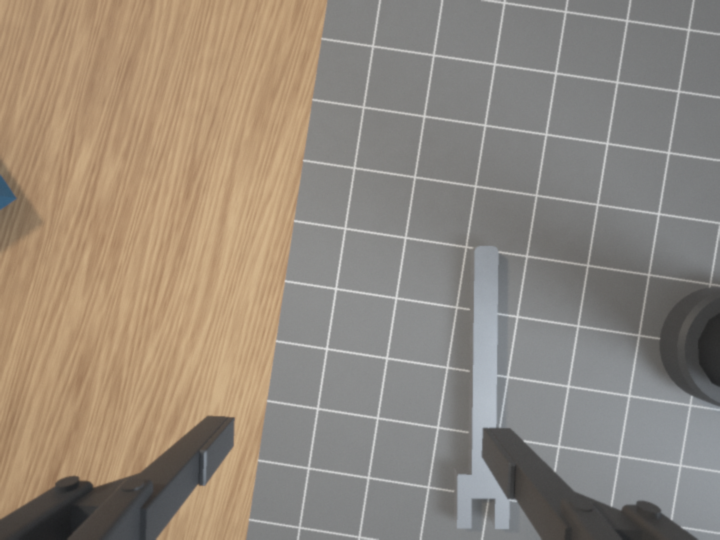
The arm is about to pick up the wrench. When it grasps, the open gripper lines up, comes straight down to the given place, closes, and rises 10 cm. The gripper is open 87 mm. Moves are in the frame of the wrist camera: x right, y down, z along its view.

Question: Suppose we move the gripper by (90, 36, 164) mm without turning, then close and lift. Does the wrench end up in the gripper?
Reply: Yes

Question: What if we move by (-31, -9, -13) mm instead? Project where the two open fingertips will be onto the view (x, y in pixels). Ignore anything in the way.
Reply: (124, 422) and (398, 433)

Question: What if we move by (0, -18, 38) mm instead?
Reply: (262, 356) and (454, 364)
